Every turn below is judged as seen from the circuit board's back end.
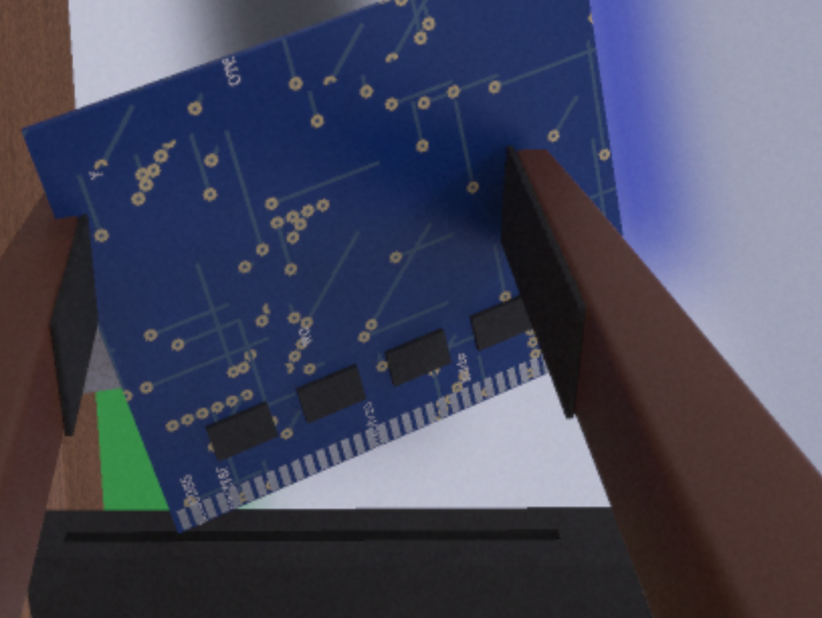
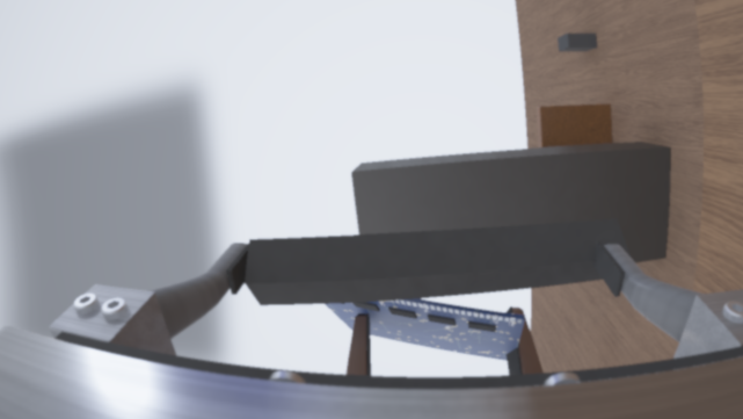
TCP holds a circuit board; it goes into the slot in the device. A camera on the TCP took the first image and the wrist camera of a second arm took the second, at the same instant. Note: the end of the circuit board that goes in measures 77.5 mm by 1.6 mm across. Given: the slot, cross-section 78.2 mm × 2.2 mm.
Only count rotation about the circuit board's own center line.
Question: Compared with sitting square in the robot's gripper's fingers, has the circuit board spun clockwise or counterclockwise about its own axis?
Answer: Counterclockwise
